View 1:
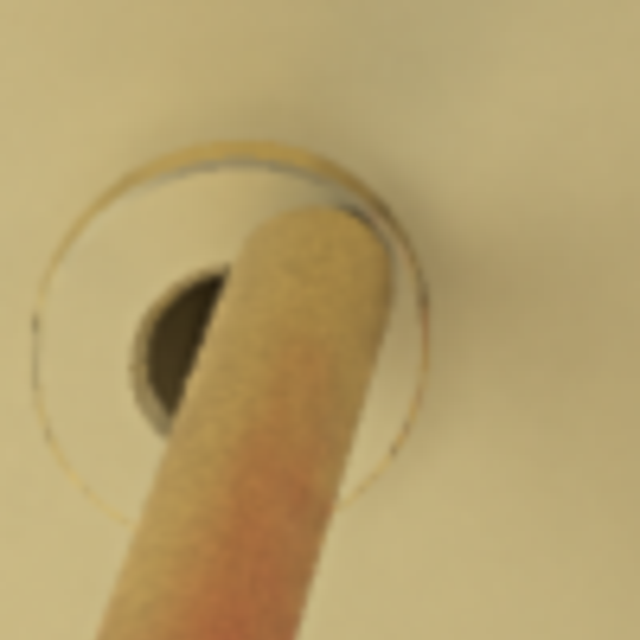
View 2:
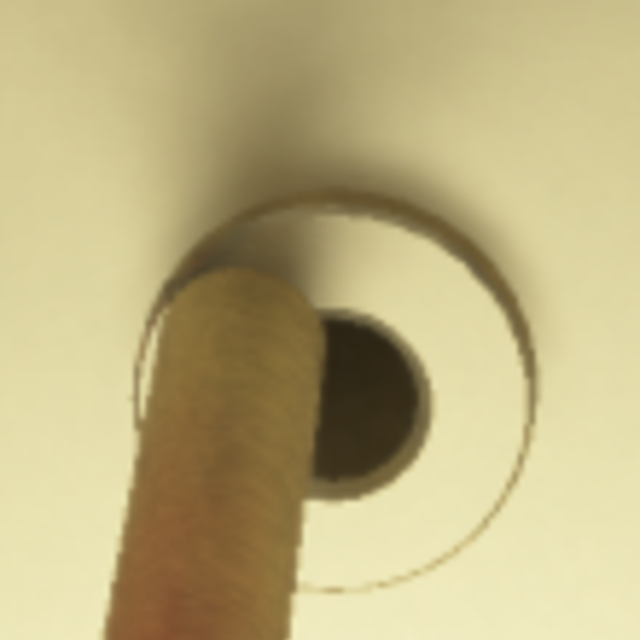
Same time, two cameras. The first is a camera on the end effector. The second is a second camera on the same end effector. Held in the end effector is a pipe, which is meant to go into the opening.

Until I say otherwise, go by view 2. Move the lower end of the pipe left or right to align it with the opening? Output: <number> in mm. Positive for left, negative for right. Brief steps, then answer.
Tip at (241, 345), opening at (331, 406)
Gap along the axis ≈ 0.8 mm
Pushed straight in, it lands at (243, 339)
Its miss has a component of 102.4 px left
Scale that way ≈ 20.37 px/mm
Offset = 102.4 / 20.37 = 5.0 mm
Final answer: -5.0
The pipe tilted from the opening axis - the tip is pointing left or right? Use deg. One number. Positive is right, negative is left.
-3
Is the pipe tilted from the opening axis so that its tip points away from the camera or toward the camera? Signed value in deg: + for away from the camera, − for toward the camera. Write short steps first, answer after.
If it were straight, the pipe would be seen about 20° from end-on
It's seen about 28° from end-on
Its tail end leans 28 - 20 = 8° away from the camera, so its tip points toward the camera
Final answer: -8
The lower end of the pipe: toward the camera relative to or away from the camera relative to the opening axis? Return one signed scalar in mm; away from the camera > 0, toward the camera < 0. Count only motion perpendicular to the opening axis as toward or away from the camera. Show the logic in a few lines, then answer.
View 2: tip at (241, 345), opening at (331, 406)
View 1: tip at (311, 290), opening at (229, 363)
Let g be the gap along the axis, d the offset away from view 2's camera, and s the offset to the right in view 2
s ≈ -5.0 mm
In view 2 it looks -1.9 mm out along the axis: 0.34 g + 0.94 d + 0.03 s = -1.9
In view 1 it looks -3.1 mm out along the axis: 0.39 g - 0.39 d + 0.84 s = -3.1
Solving: g = 0.7 mm, d = -2.1 mm
Final answer: -2.1
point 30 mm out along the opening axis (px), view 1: (234, 639)
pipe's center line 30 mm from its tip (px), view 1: (222, 560)
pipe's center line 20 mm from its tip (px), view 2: (209, 554)
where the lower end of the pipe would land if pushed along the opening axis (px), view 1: (311, 284)
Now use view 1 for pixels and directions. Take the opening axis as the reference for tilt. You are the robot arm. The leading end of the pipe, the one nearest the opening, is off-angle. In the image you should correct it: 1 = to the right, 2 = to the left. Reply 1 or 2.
2
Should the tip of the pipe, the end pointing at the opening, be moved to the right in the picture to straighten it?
No
